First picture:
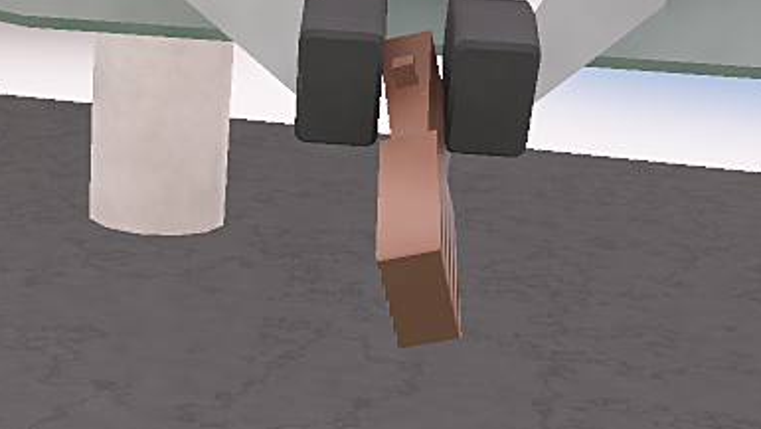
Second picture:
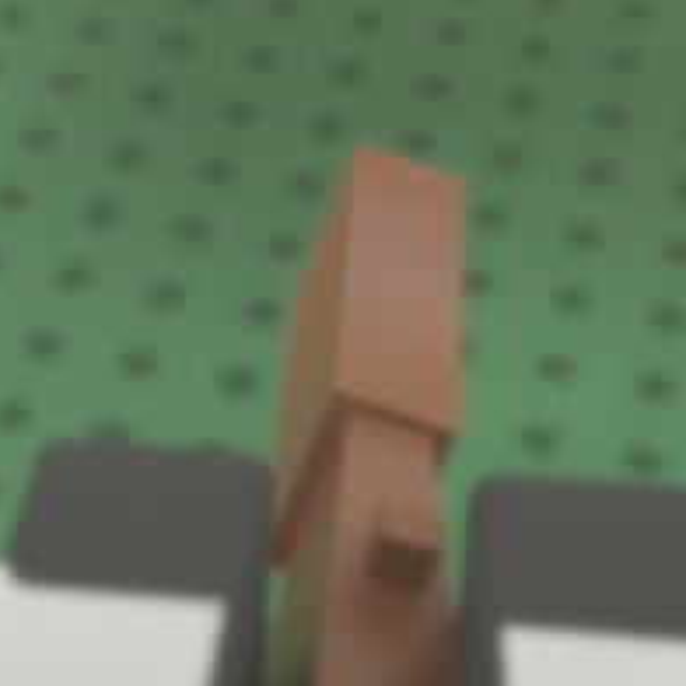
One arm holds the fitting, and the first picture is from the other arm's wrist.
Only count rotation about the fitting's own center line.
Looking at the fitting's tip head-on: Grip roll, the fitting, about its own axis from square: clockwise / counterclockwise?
counterclockwise

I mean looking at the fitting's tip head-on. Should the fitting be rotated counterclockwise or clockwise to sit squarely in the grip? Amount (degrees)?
clockwise, 17°

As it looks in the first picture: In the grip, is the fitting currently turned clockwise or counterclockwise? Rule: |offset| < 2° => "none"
counterclockwise

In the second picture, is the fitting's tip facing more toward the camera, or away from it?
away

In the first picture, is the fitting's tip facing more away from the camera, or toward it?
toward
